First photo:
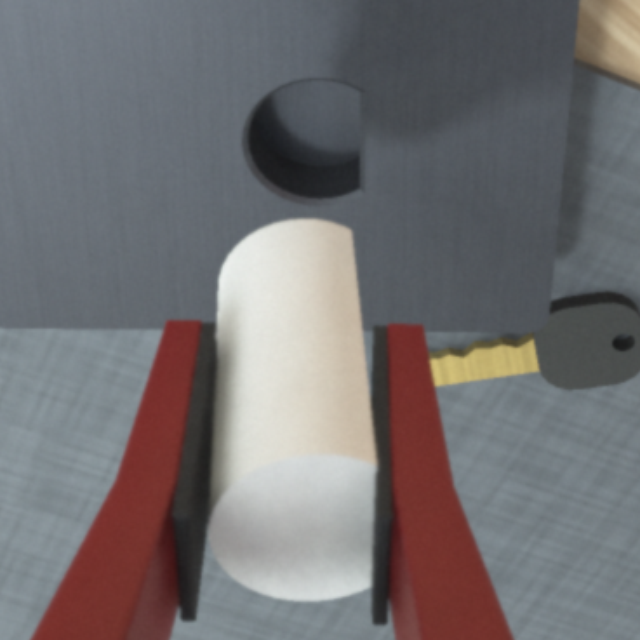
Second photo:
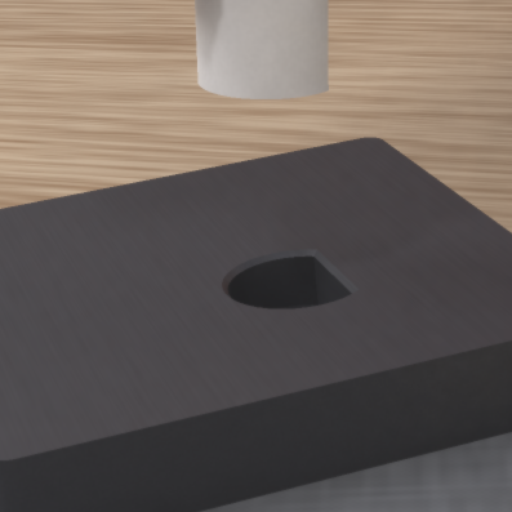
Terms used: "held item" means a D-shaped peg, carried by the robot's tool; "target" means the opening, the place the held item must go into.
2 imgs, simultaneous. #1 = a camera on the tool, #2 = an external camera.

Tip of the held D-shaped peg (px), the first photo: (302, 286)
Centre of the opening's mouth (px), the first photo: (318, 144)
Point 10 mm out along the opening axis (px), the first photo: (316, 184)
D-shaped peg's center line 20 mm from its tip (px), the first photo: (308, 407)
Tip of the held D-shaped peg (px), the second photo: (270, 79)
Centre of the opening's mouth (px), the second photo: (295, 278)
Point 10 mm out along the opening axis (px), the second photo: (290, 217)
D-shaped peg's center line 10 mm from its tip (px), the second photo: (268, 10)
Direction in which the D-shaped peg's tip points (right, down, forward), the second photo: [0.01, 0.90, 0.43]
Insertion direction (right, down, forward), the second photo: [0.08, 0.89, 0.45]
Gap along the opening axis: 31.5 mm
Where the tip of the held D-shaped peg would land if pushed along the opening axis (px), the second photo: (288, 279)
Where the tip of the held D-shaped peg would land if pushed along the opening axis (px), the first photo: (311, 142)

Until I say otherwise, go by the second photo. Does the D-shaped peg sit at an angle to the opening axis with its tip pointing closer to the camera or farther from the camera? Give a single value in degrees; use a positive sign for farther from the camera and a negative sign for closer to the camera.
-1

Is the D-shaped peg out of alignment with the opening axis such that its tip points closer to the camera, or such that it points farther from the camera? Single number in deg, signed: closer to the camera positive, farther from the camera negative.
1

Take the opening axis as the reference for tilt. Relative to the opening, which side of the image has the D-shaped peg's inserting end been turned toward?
Left

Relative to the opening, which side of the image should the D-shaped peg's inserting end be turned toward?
Right

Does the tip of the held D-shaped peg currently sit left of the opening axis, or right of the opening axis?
Left

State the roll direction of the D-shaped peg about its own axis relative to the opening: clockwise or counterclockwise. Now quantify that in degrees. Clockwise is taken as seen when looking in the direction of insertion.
1 degree clockwise

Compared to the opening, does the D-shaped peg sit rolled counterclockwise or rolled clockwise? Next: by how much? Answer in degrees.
1 degree clockwise
